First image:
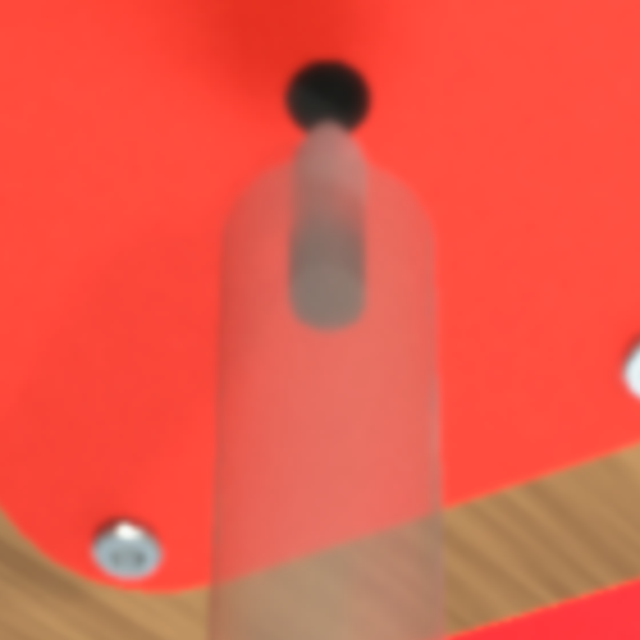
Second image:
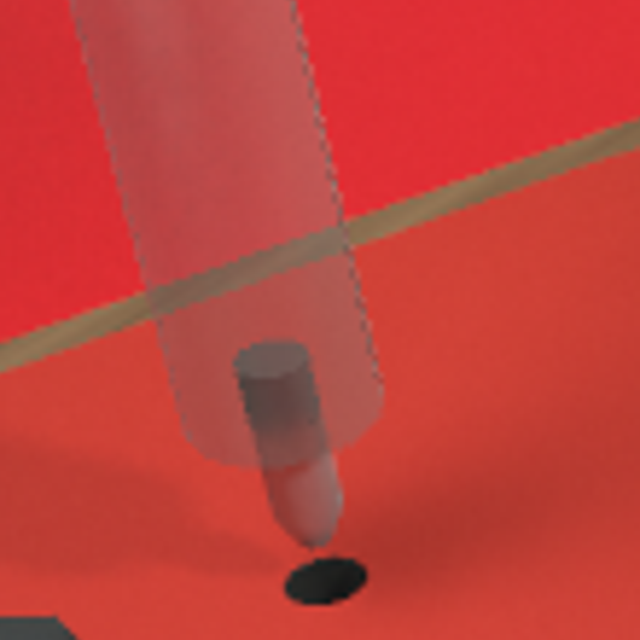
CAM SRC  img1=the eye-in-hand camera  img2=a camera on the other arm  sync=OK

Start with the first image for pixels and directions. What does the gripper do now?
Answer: It's lined up and straight, so guide it straight in.
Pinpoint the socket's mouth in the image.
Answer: (328, 100)
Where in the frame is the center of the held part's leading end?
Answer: (328, 137)
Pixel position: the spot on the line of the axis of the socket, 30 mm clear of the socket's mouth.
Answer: (326, 604)
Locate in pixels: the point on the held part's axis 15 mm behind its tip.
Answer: (327, 377)
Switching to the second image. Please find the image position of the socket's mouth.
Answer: (325, 581)
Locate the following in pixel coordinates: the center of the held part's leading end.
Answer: (315, 538)
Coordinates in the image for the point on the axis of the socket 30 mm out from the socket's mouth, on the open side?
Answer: (190, 29)
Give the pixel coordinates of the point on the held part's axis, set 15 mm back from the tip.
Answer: (250, 272)
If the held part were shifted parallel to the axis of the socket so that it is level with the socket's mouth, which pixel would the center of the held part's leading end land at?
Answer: (325, 581)
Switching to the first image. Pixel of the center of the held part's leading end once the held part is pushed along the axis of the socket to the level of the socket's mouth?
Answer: (328, 100)
